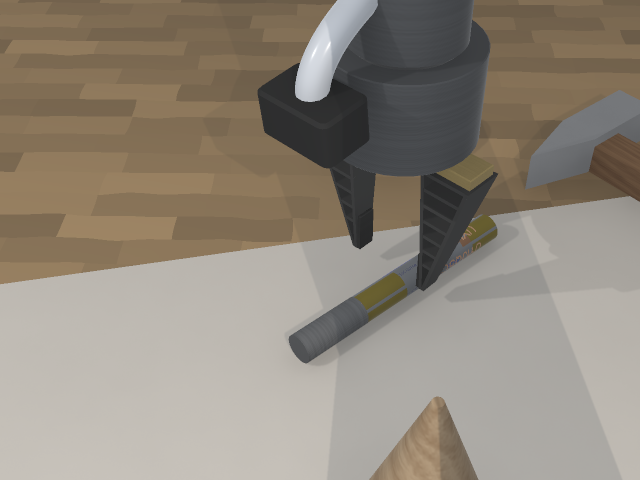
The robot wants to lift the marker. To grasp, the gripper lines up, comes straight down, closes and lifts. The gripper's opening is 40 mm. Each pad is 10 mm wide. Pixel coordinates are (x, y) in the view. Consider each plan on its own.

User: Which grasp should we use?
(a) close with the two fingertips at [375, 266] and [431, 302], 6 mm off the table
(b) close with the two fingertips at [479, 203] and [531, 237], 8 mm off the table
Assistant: (a)

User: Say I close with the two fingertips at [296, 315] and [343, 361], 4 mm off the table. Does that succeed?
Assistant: Yes.

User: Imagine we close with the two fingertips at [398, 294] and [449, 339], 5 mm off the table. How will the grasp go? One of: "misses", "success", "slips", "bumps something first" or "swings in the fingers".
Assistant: bumps something first

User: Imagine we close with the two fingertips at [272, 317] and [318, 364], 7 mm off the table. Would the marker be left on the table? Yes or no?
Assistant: No

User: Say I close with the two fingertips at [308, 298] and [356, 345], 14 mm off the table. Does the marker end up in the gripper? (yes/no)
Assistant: no

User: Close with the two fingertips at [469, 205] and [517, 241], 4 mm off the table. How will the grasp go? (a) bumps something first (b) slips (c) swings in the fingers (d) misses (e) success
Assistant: d
